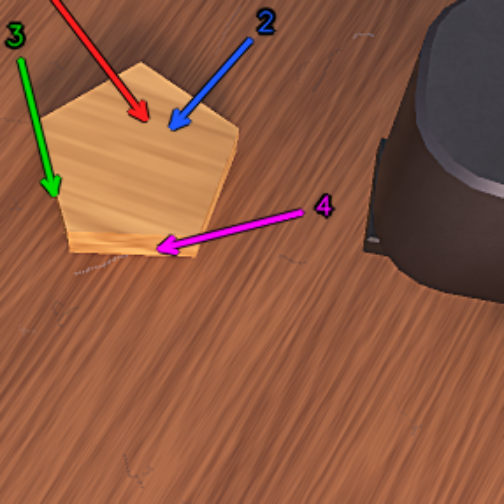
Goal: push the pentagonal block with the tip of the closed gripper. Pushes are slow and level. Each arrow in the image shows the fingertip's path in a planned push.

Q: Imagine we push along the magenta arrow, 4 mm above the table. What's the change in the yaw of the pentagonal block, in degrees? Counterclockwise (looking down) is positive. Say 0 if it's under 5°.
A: -37

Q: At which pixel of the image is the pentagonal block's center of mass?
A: (136, 165)

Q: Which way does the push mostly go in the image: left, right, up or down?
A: left
